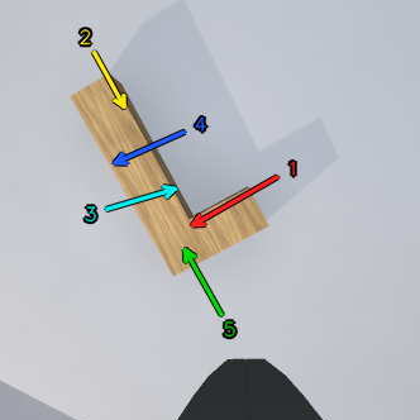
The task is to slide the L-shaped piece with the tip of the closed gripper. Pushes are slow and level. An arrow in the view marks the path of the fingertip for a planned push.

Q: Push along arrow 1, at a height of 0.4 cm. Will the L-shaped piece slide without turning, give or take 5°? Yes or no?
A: No
